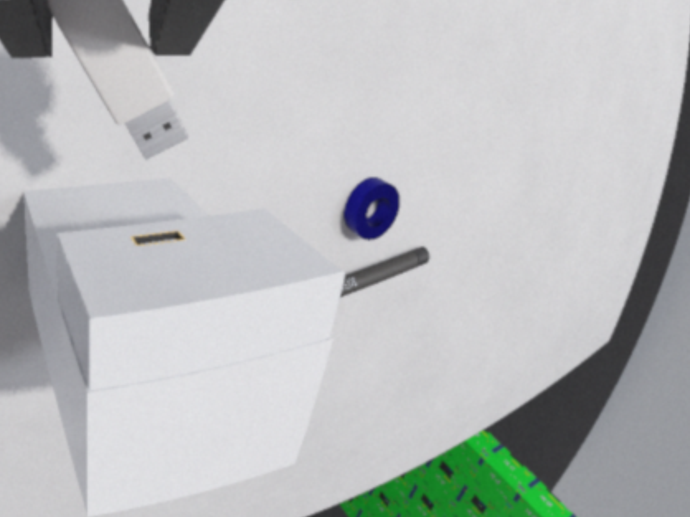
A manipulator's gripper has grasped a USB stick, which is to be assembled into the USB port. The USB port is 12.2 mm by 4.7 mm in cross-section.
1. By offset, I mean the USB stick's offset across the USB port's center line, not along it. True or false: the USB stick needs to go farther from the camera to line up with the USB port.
False
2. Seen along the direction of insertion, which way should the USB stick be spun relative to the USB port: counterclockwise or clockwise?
It should be spun counterclockwise.
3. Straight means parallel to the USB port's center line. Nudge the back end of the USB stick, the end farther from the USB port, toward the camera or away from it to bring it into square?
Away from it
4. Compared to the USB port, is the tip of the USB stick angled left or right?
Right.
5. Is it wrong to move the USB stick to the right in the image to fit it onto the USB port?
Yes
